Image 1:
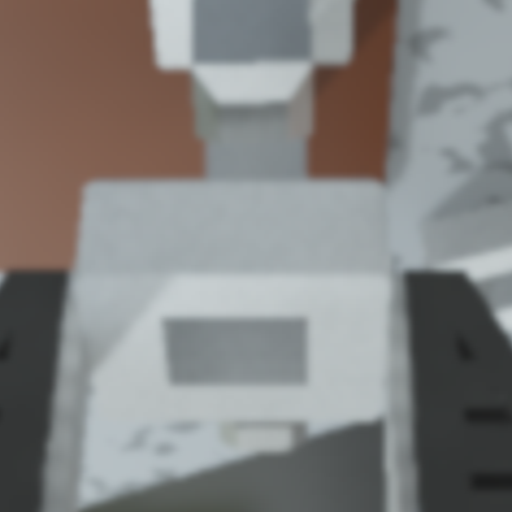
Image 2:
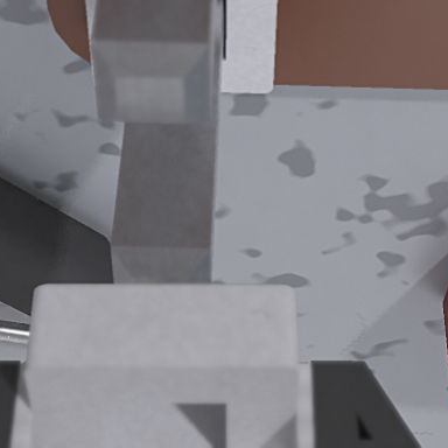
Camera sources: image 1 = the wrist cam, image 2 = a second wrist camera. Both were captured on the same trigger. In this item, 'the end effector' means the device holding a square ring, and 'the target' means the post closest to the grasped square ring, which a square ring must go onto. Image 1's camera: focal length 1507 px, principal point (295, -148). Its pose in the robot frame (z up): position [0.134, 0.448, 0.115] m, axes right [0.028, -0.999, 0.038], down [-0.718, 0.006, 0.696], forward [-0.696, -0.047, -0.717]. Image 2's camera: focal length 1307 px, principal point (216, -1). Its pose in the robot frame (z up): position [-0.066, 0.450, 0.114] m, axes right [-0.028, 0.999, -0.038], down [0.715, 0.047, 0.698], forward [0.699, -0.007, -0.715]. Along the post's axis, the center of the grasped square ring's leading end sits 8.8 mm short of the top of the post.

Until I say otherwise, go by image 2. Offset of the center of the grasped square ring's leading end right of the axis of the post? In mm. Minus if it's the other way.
1.0

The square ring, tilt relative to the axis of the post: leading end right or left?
left

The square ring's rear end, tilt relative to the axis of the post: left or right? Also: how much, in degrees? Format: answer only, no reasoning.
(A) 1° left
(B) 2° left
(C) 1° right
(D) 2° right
D

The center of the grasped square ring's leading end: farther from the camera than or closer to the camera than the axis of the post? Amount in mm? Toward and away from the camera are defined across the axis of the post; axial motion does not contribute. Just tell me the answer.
closer, 4.9 mm

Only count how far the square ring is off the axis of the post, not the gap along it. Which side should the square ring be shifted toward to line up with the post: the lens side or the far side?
the far side
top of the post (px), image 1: (254, 122)
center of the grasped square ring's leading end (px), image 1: (239, 258)
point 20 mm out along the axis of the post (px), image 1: (259, 368)
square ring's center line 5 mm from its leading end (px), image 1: (237, 320)
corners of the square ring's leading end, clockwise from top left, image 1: (83, 178), (386, 178), (375, 328), (109, 328)
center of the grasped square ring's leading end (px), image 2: (167, 351)
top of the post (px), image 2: (160, 293)
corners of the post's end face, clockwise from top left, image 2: (131, 276), (188, 278), (189, 310), (133, 308)
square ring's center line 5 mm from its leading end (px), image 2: (166, 405)
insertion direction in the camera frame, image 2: [0.04, -0.70, 0.72]
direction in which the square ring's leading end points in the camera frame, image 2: [0.00, -0.70, 0.72]
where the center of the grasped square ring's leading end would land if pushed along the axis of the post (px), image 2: (173, 264)
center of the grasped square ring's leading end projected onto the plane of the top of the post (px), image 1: (237, 158)

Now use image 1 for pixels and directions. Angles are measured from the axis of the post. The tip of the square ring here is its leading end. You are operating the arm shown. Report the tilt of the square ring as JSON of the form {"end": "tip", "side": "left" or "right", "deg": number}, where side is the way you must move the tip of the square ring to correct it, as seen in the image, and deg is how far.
{"end": "tip", "side": "left", "deg": 2}

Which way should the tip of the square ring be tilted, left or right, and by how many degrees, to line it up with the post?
Left, 2 degrees
